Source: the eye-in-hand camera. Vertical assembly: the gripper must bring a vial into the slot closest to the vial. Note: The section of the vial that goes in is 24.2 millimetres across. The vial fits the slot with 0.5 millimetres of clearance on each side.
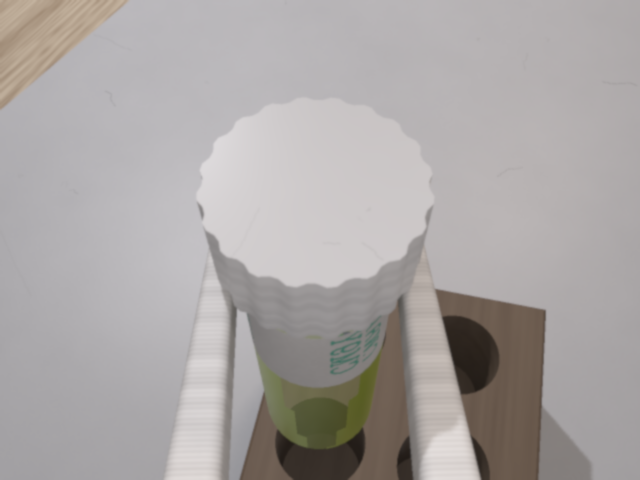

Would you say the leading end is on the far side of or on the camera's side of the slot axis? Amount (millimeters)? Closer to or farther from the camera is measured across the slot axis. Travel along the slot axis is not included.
0 mm
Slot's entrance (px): (320, 441)
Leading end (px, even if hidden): (319, 397)
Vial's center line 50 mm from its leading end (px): (317, 298)
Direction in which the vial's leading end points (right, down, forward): [0.01, 0.53, 0.85]
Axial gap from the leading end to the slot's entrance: 36 mm
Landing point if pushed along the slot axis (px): (320, 440)
